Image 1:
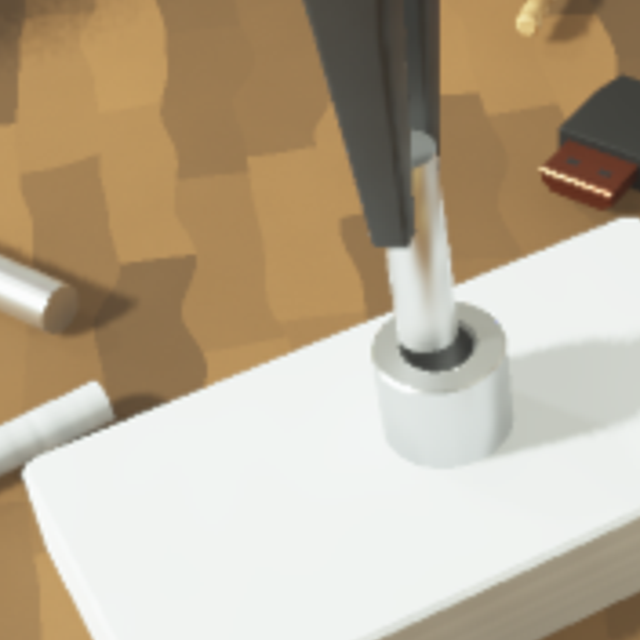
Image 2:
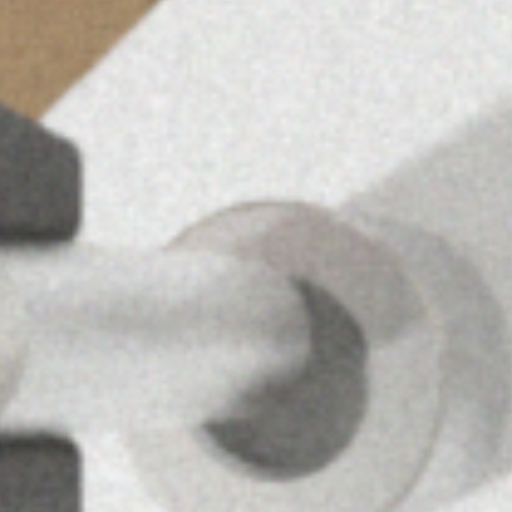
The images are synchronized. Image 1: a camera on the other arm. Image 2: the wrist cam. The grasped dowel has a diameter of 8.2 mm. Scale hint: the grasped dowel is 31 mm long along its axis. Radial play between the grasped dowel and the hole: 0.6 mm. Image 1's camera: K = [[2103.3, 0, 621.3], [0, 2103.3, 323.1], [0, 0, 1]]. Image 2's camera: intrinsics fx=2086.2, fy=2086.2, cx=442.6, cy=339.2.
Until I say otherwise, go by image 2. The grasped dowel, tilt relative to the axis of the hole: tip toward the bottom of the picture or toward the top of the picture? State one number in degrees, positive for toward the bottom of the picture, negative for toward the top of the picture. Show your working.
Tip at [235, 337]
20 mm back along its center line: [63, 339]
If it were straight, that would be at [64, 337]
The difference has a component of 1.9 px toward the bottom of the picture
At about 23.85 px/mm, that's 1.9 / 23.85 = 0.1 mm
Its back end leans asin(0.1 / 20) = 0° that way
Answer: 0
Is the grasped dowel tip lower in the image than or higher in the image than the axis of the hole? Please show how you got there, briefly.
Tip at [235, 337], hole at [272, 378]
Gap along the axis ≈ 0.2 mm
Pushed straight in, it lands at [236, 337]
Its miss has a component of 41.6 px toward the top of the picture
Scale that way ≈ 19.56 px/mm
Offset = 41.6 / 19.56 = 2.1 mm
Answer: higher
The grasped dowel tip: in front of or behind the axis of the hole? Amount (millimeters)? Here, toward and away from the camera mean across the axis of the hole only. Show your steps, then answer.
Image 2: tip at [235, 337], hole at [272, 378]
Image 1: tip at [428, 331], hole at [438, 344]
Let g be the gap along the axis, d the offset away from image 2's camera, and s the offset downward in image 2
s ≈ -2.1 mm
In image 2 it looks 1.8 mm out along the axis: 0.34 g + 0.94 d + 0.03 s = 1.8
In image 1 it looks 1.9 mm out along the axis: 0.73 g + 0.21 d - 0.65 s = 1.9
Solving: g = 0.2 mm, d = 1.9 mm
Answer: 1.9 mm behind
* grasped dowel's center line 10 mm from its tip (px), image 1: [420, 276]
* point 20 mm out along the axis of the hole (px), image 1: [424, 232]
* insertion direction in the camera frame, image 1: [0.03, 0.73, 0.69]
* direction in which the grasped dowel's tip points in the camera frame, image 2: [0.26, 0.00, 0.96]
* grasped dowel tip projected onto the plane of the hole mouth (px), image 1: [428, 332]
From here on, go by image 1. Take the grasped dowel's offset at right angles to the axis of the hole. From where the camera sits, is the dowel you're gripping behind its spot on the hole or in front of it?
Behind
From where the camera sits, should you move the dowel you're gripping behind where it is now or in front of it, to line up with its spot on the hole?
In front
